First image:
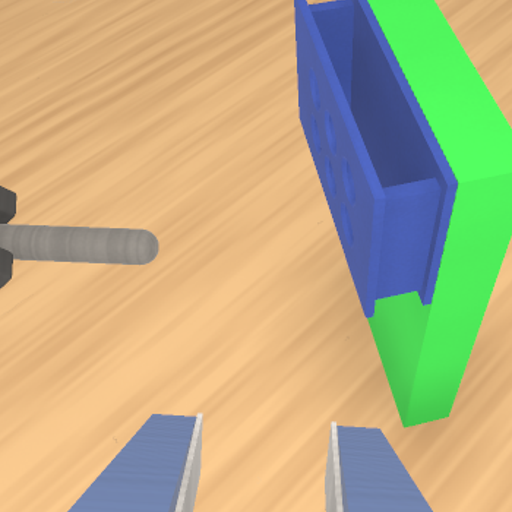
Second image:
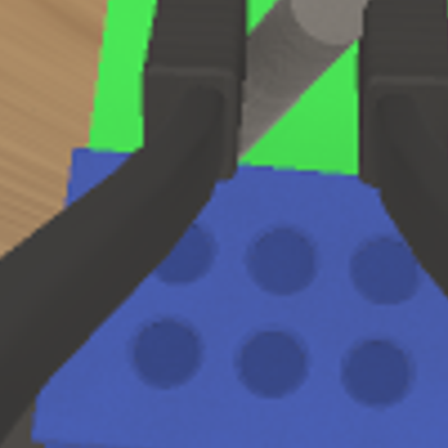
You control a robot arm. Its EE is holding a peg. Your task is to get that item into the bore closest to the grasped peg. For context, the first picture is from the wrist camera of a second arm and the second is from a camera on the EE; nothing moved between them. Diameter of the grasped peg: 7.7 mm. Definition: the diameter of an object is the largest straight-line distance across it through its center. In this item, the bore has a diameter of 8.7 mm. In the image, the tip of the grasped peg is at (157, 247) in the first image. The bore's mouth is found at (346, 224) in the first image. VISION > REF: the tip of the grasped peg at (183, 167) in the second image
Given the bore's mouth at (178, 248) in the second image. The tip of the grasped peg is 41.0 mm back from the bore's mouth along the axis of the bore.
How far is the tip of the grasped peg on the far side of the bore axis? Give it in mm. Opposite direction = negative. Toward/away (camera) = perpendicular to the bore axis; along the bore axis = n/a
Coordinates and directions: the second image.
-2
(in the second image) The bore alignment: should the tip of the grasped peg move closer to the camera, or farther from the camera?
Farther
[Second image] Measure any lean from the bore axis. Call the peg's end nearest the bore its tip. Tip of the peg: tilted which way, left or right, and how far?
18.8° to the left
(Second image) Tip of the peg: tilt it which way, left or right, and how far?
18.8° to the right
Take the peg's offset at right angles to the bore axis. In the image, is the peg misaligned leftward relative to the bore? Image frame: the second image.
No
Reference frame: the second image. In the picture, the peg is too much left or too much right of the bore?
Too much right
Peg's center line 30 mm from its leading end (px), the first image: (24, 242)
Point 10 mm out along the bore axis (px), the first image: (302, 233)
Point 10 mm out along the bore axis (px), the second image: (174, 228)
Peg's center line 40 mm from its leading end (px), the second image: (307, 30)
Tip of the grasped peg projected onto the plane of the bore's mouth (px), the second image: (198, 261)
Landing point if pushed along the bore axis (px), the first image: (343, 210)
